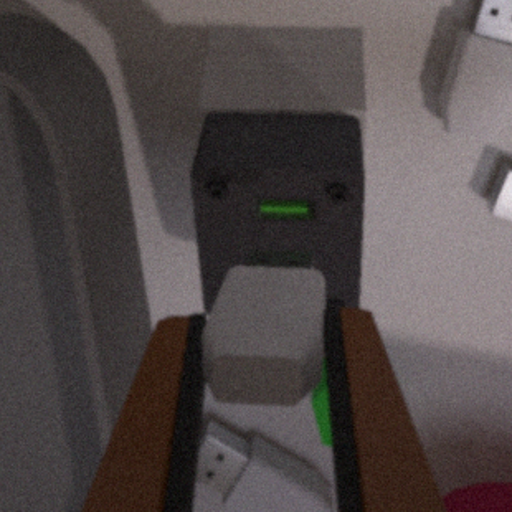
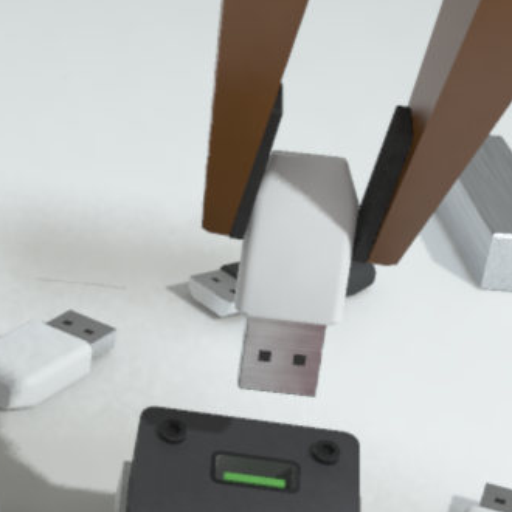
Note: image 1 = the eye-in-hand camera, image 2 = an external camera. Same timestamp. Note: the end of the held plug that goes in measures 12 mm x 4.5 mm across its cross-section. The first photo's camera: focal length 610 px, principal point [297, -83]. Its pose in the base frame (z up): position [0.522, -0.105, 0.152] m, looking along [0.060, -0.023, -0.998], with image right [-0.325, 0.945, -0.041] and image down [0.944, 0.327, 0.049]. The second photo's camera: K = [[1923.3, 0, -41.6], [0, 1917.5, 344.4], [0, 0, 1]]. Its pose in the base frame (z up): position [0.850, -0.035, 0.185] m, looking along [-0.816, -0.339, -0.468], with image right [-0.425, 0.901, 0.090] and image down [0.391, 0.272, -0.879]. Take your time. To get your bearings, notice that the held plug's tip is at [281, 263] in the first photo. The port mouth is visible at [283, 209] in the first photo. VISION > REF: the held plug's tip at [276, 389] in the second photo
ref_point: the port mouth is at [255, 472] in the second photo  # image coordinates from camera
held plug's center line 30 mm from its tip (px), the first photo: [262, 351]
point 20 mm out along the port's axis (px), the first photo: [277, 302]
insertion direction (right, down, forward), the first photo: [0.04, -0.39, 0.92]
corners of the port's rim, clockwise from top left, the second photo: [216, 454], [295, 464], [295, 490], [214, 479]
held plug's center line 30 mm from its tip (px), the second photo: [303, 200]
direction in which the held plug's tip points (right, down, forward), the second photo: [-0.09, 0.96, 0.27]
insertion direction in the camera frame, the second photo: [-0.05, 0.67, 0.74]
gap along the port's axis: 15.6 mm
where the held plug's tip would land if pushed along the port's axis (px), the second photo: [259, 452]
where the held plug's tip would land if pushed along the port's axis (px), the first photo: [286, 194]
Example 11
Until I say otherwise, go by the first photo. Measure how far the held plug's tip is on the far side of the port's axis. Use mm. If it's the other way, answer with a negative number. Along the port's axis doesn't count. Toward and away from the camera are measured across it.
-4.2
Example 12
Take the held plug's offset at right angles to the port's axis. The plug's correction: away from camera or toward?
Away from the camera.
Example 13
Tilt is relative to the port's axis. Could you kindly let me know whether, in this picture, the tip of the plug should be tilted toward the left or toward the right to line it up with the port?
The tip should be tilted toward the left.
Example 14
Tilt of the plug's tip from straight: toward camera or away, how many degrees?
Away, 32.2°
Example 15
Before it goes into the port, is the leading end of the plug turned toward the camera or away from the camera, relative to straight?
away
